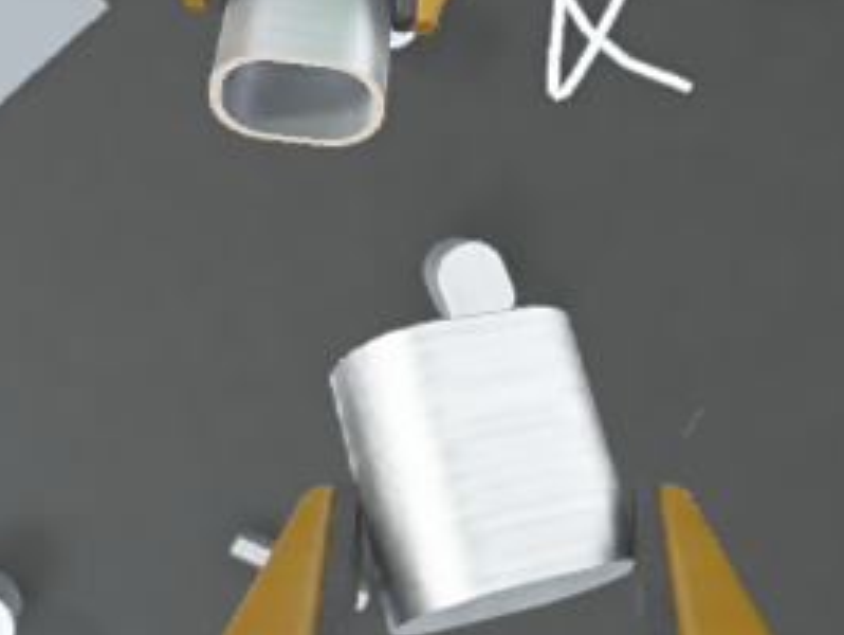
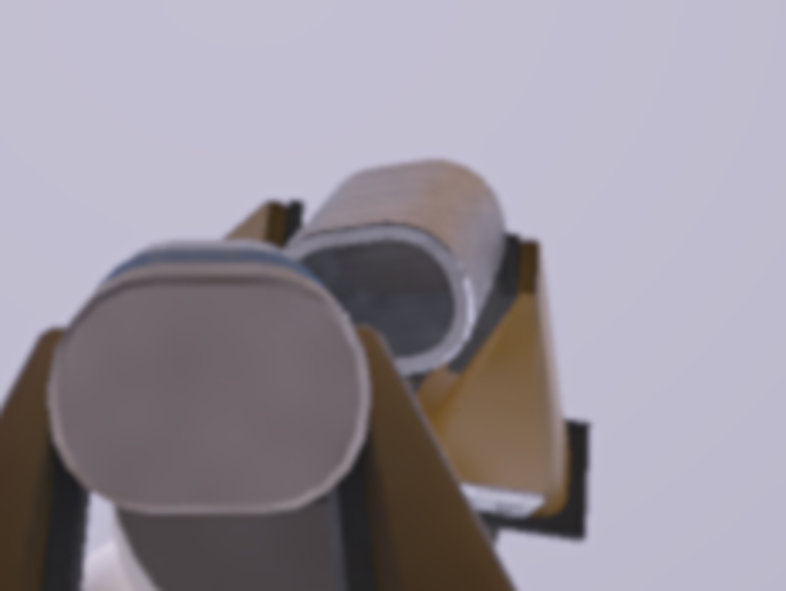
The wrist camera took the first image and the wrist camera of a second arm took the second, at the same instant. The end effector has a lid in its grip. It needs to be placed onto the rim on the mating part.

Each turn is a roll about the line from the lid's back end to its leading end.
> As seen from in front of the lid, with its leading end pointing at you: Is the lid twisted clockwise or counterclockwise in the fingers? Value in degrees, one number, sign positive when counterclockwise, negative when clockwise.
23
